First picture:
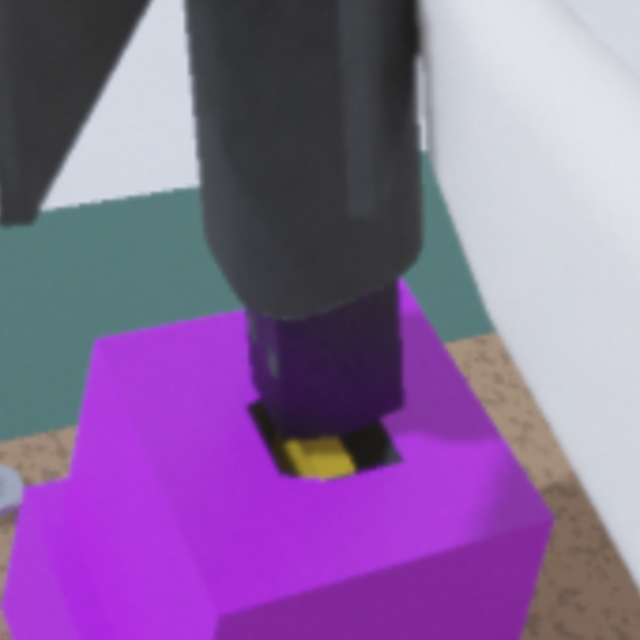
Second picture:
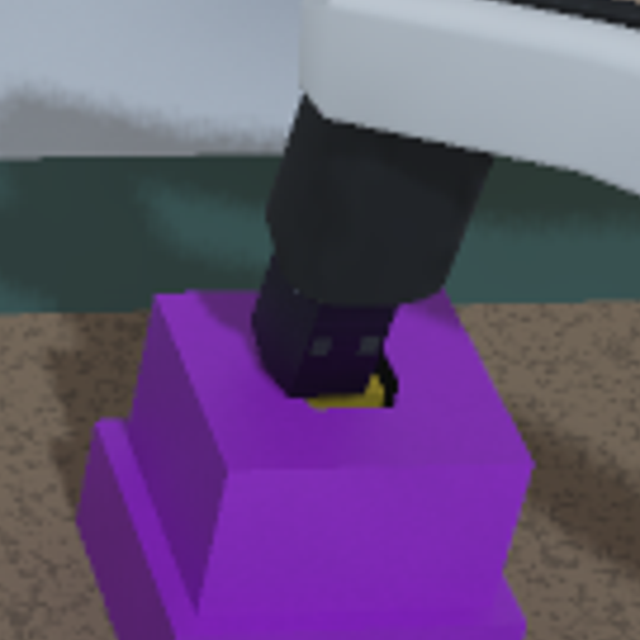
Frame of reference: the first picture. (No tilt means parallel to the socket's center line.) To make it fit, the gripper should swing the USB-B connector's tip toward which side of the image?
Left

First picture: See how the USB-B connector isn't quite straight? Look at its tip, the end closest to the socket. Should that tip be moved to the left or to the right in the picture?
Left

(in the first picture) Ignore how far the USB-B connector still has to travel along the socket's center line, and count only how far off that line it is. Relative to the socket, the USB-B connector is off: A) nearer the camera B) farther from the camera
B

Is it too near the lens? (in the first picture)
No

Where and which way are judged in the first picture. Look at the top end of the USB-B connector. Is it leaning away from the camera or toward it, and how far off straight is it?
Toward the camera, 7 degrees

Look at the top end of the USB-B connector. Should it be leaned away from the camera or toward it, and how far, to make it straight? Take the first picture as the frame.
Away from the camera, 7 degrees
